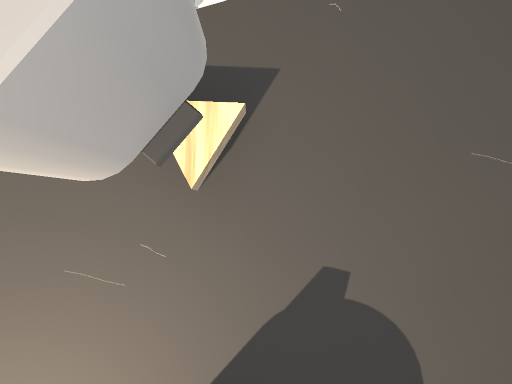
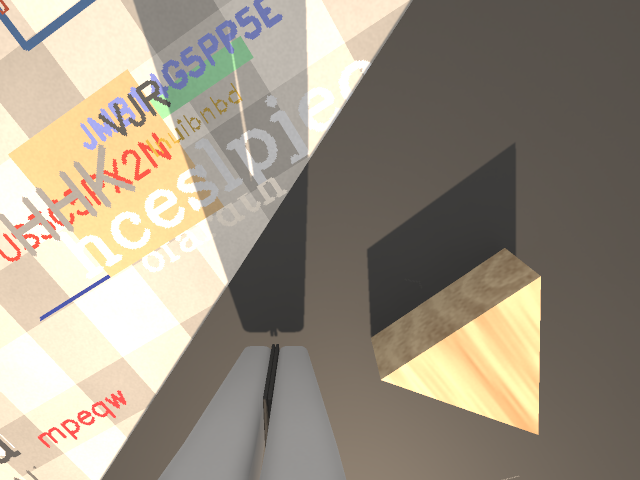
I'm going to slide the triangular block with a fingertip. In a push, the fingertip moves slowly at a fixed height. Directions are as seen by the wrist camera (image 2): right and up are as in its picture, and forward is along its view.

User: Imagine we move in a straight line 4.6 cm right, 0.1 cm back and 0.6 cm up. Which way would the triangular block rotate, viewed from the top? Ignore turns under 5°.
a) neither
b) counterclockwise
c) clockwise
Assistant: a
